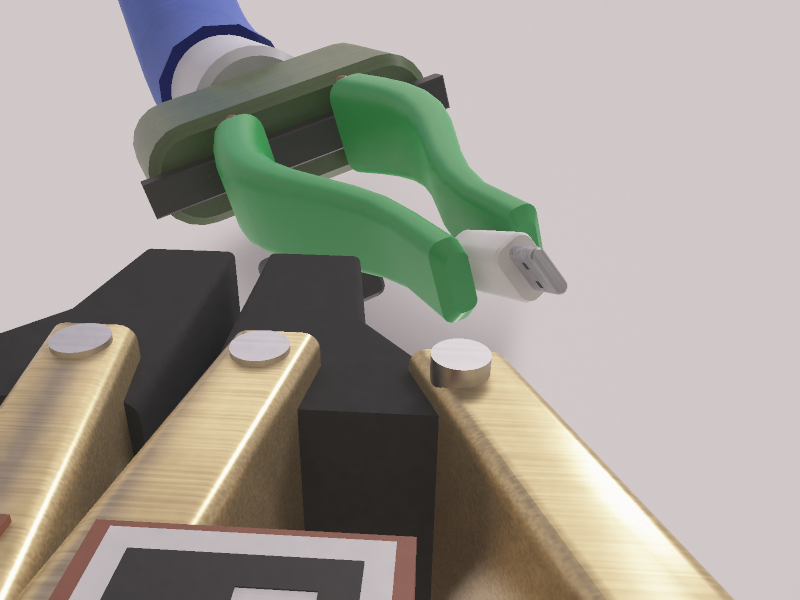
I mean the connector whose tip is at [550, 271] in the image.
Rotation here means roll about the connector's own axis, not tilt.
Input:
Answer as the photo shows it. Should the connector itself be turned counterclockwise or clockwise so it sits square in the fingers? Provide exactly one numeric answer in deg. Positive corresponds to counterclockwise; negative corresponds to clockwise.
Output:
-18
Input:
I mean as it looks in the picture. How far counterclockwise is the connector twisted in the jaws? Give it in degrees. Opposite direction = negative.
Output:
+18
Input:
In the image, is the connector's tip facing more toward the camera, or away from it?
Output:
Toward
